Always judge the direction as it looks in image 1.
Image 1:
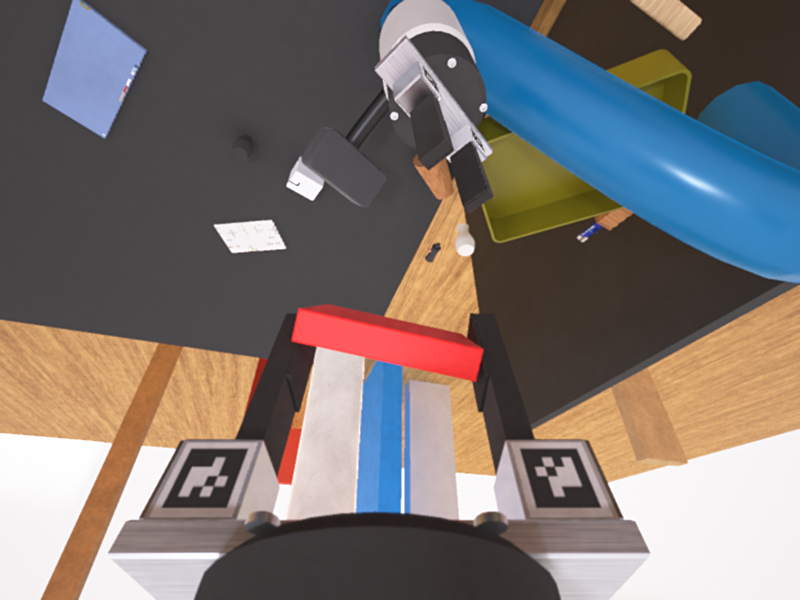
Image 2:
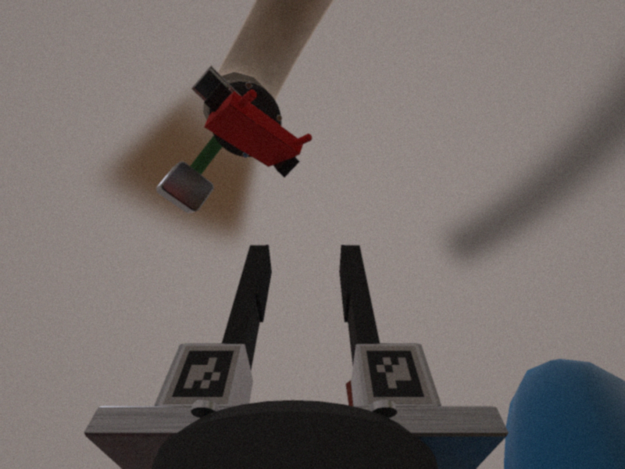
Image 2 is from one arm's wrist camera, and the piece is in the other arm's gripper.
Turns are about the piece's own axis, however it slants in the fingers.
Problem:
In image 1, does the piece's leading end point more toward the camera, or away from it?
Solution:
Away

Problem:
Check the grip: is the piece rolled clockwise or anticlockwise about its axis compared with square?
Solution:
Clockwise

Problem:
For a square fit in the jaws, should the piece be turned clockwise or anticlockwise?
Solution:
Anticlockwise
